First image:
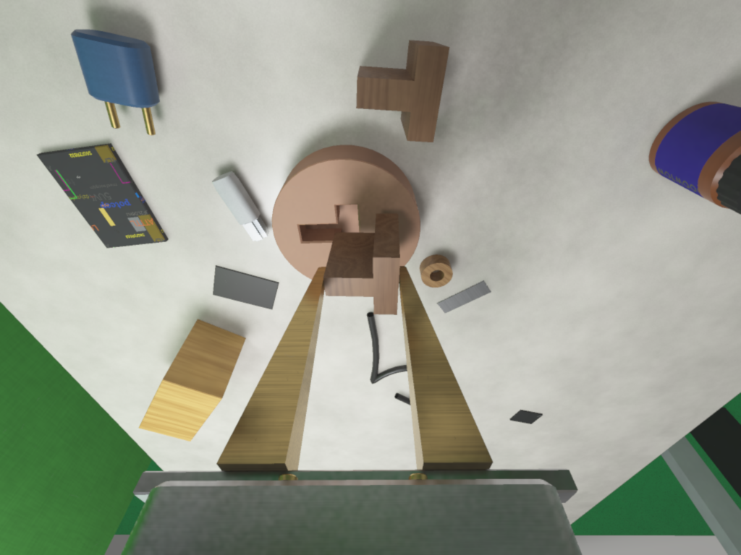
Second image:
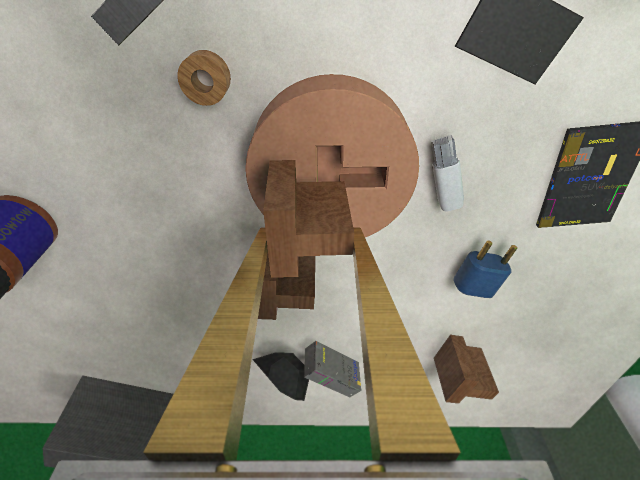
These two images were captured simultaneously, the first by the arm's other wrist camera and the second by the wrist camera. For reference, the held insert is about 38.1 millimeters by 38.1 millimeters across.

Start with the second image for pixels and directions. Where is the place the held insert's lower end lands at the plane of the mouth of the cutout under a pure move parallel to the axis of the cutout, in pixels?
[309, 180]
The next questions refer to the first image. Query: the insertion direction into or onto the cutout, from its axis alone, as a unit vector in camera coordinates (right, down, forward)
[0.00, -0.62, 0.78]
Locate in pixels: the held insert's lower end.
[366, 241]
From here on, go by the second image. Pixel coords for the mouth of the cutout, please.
[351, 178]
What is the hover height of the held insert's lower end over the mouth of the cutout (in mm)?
12.3 mm
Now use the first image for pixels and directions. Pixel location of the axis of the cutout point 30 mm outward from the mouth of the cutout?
[324, 259]
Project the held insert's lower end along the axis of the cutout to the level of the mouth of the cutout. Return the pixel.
[366, 231]
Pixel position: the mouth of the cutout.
[329, 233]
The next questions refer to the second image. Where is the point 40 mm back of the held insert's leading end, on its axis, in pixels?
[310, 238]
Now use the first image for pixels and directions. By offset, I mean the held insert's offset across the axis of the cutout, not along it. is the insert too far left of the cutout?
no
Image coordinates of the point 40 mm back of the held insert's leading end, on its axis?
[361, 282]
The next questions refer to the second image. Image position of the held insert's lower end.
[308, 192]
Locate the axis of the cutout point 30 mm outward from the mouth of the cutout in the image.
[355, 209]
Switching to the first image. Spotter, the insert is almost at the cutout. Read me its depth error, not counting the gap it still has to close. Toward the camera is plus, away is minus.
+4.8 mm
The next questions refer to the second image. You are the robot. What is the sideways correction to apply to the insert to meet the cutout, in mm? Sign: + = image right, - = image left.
+24.0 mm
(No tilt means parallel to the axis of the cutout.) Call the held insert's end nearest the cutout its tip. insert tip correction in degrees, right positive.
3
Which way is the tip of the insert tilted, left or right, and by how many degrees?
Left, 3 degrees
